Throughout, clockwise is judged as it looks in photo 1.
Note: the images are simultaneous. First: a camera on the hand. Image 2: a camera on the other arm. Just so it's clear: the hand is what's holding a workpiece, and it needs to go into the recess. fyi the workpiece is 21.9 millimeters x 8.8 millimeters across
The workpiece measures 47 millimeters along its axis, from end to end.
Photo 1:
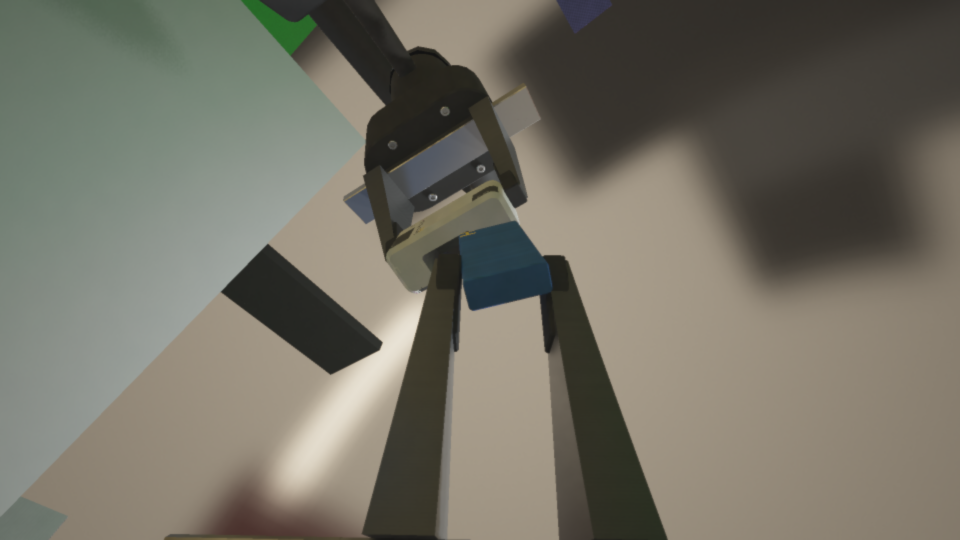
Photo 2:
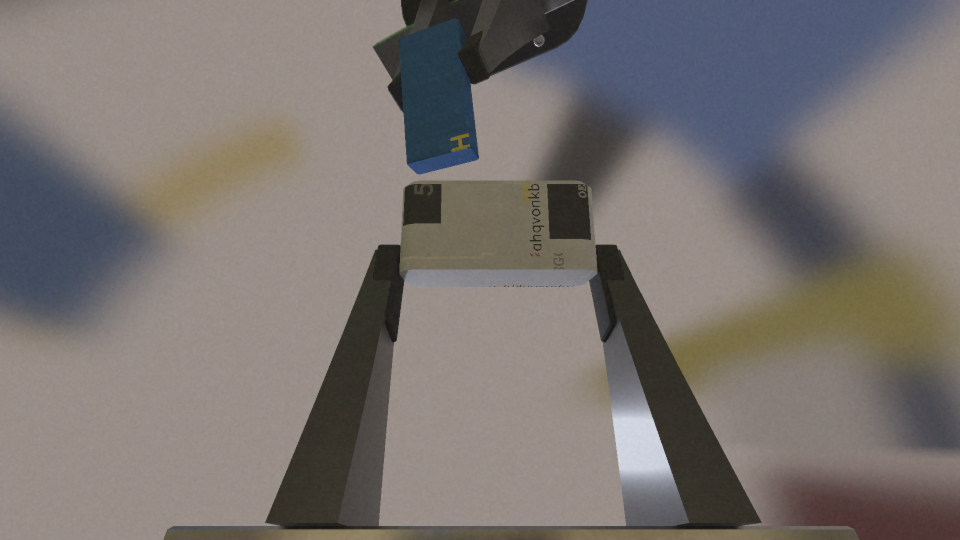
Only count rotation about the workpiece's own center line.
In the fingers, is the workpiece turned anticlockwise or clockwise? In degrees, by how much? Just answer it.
Anticlockwise, 14 degrees
